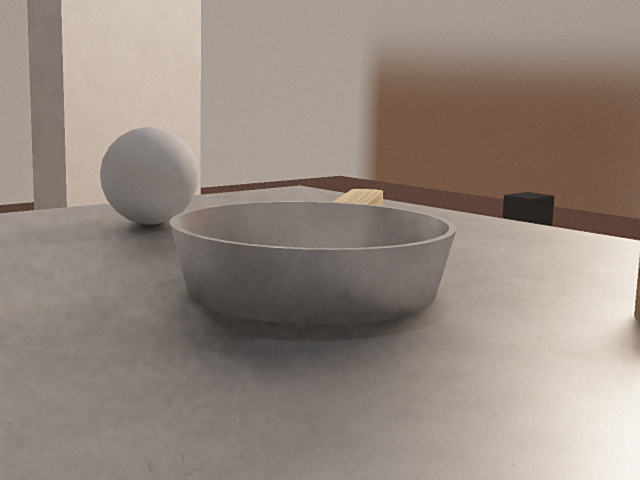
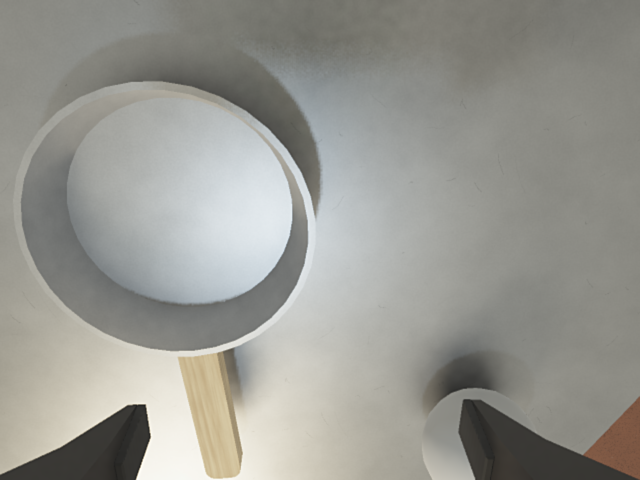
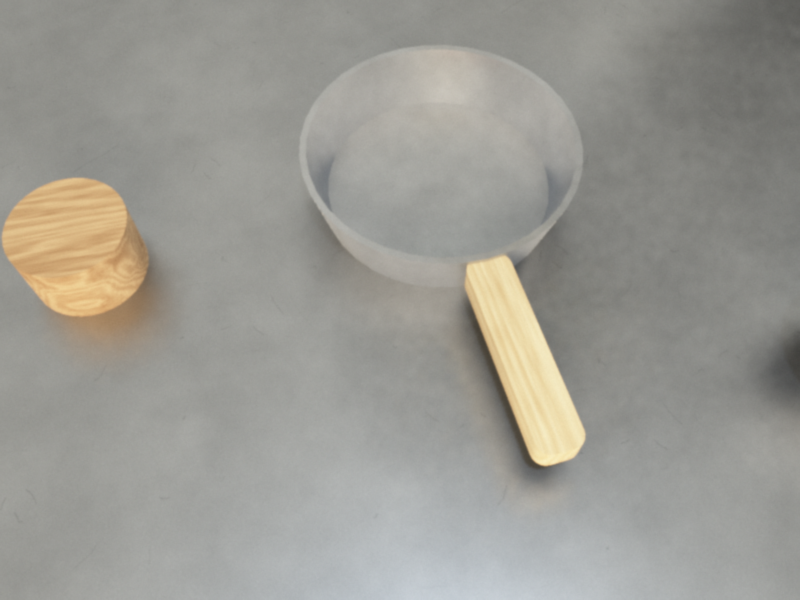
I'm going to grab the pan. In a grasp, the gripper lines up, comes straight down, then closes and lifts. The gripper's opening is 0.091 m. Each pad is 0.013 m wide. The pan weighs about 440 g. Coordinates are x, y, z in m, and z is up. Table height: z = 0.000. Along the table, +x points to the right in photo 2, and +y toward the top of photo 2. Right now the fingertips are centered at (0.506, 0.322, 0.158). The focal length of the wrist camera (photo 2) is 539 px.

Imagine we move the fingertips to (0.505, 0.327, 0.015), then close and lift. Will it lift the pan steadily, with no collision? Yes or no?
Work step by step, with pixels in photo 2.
Open fingertips: (217, 219) and (388, 218)
Their height above the table: 0.015 m
Way in: clear.
The fingers overlap it by 0.021 m from their tips.
Width at the pads: 0.009 m
Once gripped, the pads press on it about 10° from head-on.
Weight: about 440 g
Center of mass: (180, 228), 0.068 m horizontally from the middle of where it's gripped
That's more twist than the pads can resist.
Answer: No

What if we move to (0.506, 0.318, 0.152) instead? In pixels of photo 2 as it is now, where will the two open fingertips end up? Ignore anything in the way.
(156, 415) and (453, 411)

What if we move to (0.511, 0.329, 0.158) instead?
(163, 400) and (478, 396)

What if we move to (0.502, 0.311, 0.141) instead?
(153, 409) and (429, 405)

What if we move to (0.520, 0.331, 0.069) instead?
(232, 256) and (439, 254)
